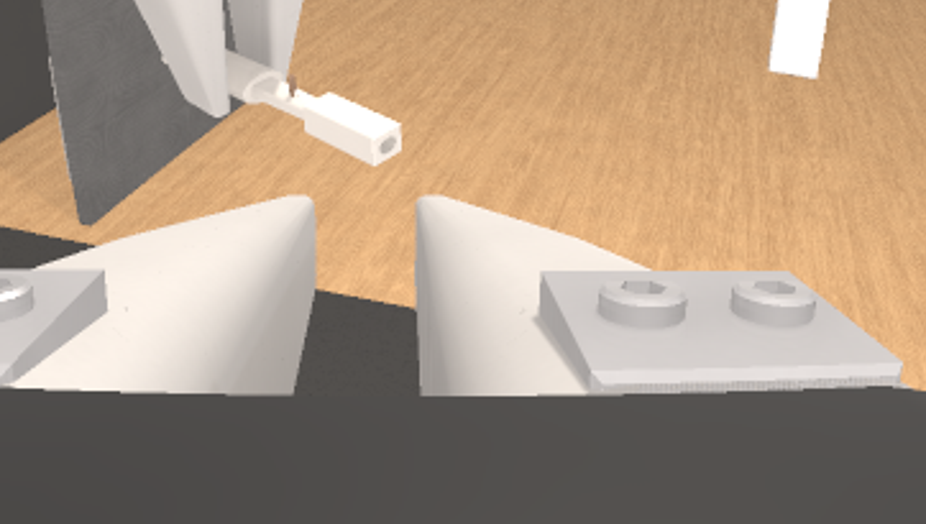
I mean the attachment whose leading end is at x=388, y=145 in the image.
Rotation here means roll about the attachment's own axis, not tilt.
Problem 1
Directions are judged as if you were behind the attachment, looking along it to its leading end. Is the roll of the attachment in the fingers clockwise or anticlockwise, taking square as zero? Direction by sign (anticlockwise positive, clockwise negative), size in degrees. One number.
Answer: 0
